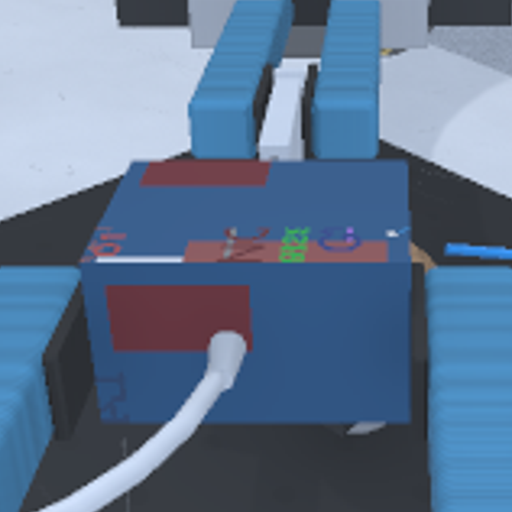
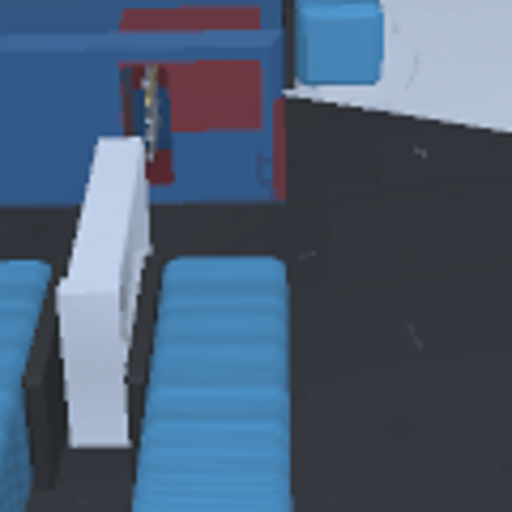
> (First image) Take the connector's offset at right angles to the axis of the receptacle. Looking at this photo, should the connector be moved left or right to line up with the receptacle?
It should be moved left.
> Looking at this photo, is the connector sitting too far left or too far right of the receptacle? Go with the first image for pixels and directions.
It's sitting too far right.
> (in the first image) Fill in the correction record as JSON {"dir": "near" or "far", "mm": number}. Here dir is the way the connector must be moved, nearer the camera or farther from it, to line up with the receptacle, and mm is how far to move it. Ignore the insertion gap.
{"dir": "near", "mm": 0.9}
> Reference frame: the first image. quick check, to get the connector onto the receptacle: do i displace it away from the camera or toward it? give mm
toward the camera, 0.9 mm
